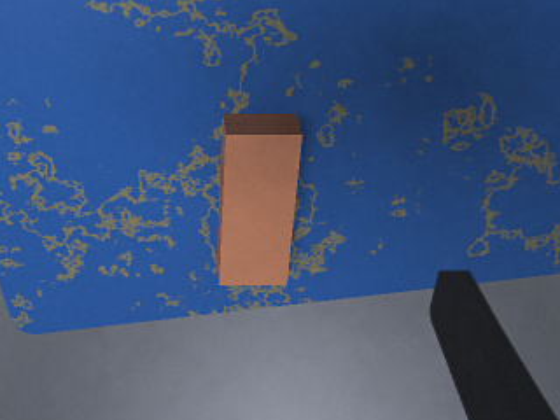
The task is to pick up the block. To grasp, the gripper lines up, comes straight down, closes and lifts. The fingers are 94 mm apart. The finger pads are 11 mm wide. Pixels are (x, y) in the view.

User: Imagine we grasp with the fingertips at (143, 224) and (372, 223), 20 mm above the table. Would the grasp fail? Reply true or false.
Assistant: true
